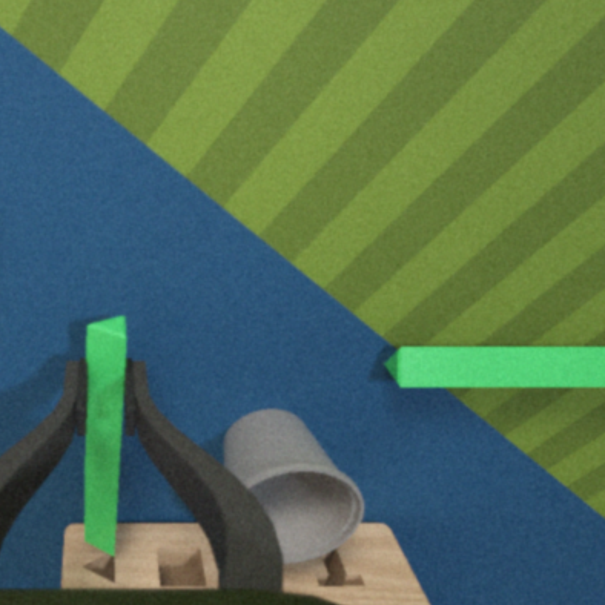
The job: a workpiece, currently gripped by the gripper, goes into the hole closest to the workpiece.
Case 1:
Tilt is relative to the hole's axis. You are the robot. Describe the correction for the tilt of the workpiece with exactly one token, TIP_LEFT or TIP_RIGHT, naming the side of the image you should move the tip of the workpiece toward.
TIP_RIGHT
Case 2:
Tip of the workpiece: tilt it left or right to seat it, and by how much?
Right by 2°
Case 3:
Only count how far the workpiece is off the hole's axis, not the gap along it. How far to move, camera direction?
5 mm toward the camera.
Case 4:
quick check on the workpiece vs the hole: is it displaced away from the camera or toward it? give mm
away from the camera, 5 mm
